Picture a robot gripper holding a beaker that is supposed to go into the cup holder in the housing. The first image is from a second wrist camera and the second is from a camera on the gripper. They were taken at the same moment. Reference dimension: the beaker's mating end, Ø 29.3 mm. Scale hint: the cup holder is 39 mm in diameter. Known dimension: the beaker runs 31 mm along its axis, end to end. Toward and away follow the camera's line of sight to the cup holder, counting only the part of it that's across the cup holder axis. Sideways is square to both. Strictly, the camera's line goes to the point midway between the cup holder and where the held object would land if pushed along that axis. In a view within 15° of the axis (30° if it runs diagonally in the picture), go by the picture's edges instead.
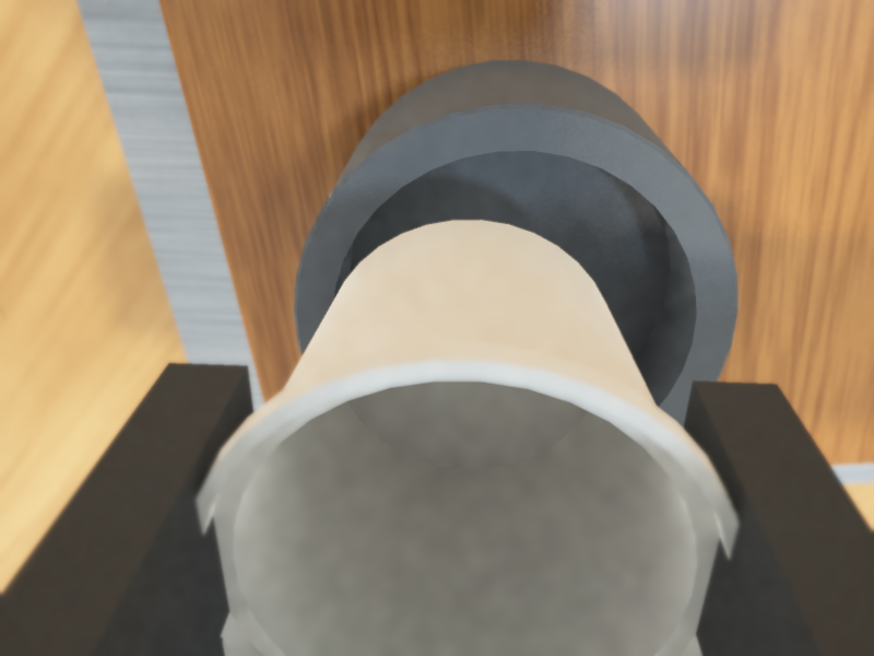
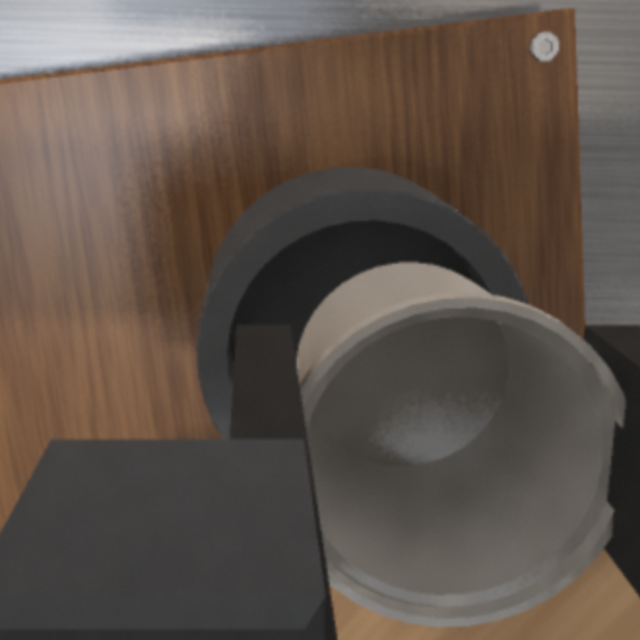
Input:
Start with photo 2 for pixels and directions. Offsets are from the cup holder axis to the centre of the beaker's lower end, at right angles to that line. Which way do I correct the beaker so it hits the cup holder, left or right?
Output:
left

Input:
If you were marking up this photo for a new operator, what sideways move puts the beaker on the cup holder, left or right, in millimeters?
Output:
Left, 4.2 mm

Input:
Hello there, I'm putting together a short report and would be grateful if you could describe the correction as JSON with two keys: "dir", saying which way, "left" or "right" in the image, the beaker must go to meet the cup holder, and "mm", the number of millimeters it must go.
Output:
{"dir": "left", "mm": 4.2}
